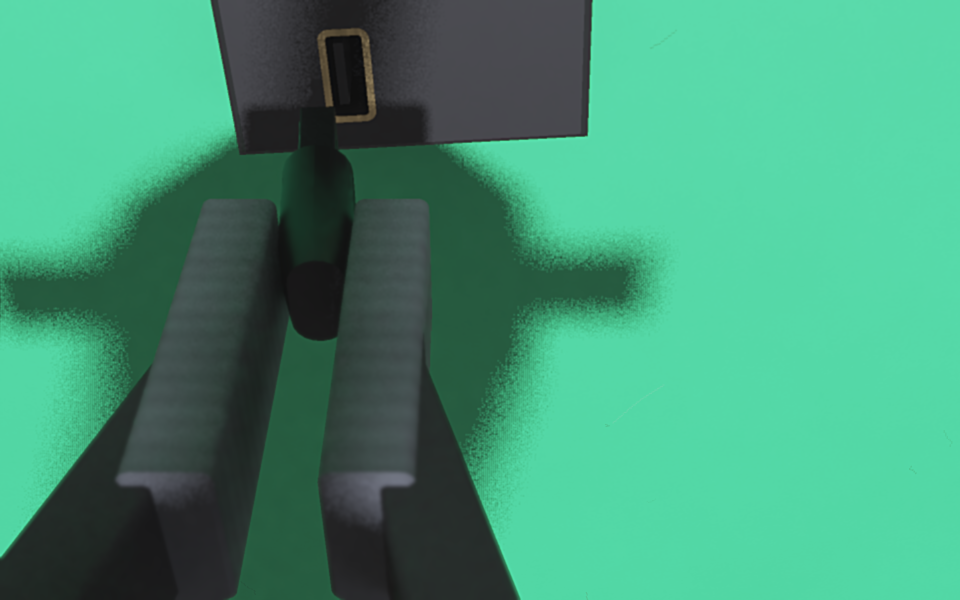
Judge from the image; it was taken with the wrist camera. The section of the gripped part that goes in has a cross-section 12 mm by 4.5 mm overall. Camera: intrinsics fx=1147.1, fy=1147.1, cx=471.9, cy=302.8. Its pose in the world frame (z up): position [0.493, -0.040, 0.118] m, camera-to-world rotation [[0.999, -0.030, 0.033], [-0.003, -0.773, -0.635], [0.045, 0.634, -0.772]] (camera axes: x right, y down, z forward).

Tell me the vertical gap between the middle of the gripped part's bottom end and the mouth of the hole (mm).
13.1

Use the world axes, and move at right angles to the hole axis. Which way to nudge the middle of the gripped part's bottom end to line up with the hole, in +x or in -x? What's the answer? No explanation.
+x

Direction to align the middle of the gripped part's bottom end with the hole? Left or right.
right

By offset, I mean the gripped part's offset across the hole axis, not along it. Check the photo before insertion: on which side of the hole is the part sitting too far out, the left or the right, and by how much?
The left, 2.7 mm

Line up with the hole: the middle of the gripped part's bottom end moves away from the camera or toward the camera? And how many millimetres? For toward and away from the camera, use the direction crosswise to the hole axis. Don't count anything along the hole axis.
3.6 mm toward

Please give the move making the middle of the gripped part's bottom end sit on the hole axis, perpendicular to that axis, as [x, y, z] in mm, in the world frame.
[3.2, 3.1, 0.0]

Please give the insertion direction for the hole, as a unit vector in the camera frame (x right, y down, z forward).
[-0.04, -0.63, 0.77]

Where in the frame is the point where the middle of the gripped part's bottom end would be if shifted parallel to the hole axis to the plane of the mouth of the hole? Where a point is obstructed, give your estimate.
[326, 96]

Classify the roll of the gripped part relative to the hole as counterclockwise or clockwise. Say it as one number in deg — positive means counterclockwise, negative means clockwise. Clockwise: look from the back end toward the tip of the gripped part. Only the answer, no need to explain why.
-2.0

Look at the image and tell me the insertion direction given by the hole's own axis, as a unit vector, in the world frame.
[0.00, 0.00, -1.00]

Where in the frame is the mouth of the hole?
[347, 76]

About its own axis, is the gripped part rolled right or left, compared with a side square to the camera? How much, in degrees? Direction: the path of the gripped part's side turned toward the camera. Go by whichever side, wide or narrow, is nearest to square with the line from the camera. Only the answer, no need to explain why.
5.7 deg left

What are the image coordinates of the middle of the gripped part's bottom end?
[321, 145]

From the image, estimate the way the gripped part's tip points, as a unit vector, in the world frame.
[-0.05, -0.01, -1.00]

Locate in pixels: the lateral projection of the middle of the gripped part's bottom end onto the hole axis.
[343, 124]

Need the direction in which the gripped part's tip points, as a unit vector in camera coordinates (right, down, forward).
[-0.09, -0.63, 0.77]

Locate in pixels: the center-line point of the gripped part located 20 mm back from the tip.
[319, 232]

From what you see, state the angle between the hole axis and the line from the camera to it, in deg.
28.3
